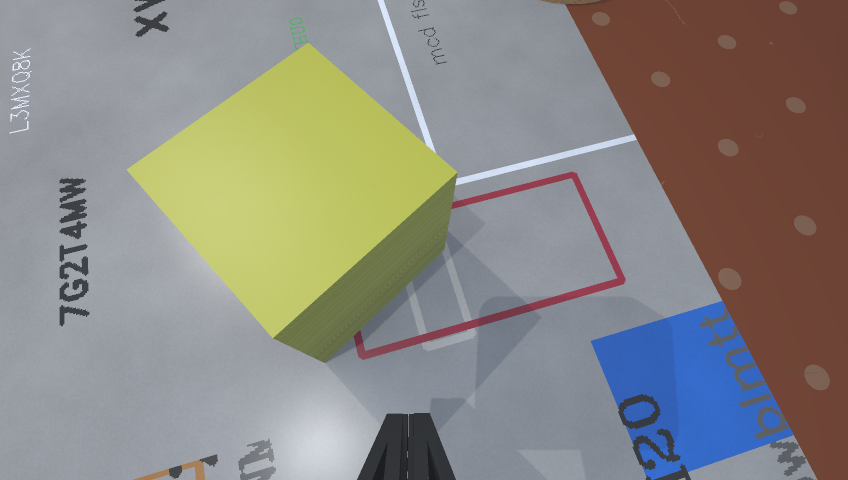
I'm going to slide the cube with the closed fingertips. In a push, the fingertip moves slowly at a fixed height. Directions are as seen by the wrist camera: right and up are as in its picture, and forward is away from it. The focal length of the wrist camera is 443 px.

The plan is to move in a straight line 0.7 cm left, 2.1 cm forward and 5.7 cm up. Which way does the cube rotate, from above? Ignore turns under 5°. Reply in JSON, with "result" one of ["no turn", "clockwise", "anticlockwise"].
{"result": "anticlockwise"}

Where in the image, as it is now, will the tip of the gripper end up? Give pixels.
(388, 198)

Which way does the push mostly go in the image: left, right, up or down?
up

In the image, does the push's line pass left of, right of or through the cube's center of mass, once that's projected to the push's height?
Right of it
